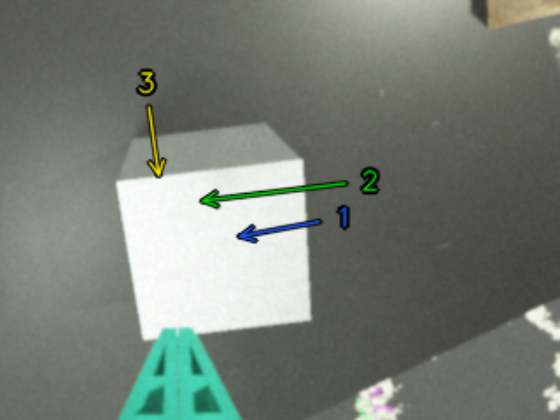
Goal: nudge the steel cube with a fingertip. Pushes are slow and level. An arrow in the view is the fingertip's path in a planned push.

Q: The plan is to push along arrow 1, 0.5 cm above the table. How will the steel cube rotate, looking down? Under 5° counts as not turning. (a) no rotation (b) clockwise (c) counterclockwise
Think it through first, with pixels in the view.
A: The push goes from (319, 221) to (240, 236).
In the view, it goes mostly left.
The center of mass is at (211, 219). Projected to the push's height, it's at (206, 196).
The push's line passes below the center of mass.
Pushing left, below the center of mass, turns it clockwise.
Answer: b
